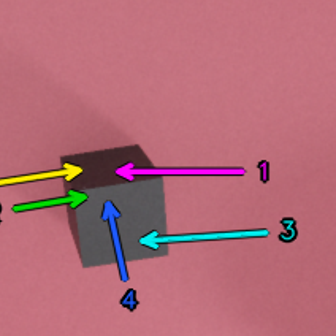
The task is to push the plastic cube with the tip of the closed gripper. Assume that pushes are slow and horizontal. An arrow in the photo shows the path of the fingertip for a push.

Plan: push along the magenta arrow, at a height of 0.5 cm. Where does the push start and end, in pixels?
From [242, 171] to [118, 171]

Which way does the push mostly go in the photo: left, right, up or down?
left

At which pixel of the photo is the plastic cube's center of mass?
[111, 203]

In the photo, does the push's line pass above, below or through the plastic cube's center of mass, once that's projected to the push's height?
Above it

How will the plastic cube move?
It slides, and turns counterclockwise by about 15° (seen from above).
